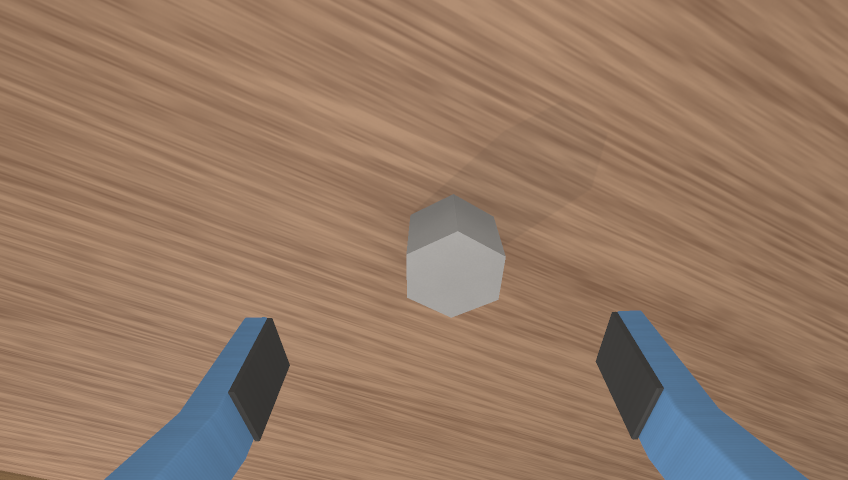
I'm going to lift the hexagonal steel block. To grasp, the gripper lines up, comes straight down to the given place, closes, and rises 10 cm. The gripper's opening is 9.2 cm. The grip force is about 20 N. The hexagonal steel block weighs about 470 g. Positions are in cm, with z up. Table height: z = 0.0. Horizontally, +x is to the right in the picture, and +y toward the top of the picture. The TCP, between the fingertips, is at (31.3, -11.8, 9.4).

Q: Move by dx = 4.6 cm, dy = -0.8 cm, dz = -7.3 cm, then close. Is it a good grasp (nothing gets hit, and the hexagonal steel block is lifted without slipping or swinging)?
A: No.

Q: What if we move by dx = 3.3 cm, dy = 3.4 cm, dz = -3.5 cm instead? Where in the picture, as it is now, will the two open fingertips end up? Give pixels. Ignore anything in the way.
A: (400, 184) and (693, 175)

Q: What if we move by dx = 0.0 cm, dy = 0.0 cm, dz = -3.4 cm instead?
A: (314, 270) and (565, 264)
